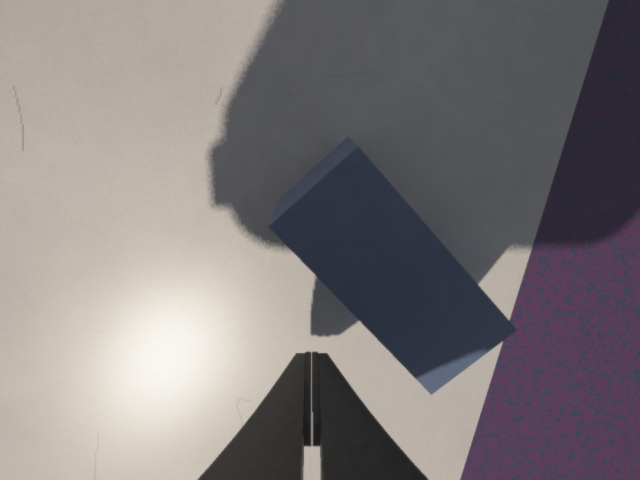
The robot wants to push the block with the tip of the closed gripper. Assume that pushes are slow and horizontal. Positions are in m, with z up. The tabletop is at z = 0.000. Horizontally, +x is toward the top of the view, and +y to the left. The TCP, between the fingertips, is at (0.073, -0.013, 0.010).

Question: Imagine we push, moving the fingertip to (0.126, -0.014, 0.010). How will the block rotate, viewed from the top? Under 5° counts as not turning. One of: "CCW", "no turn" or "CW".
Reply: CW
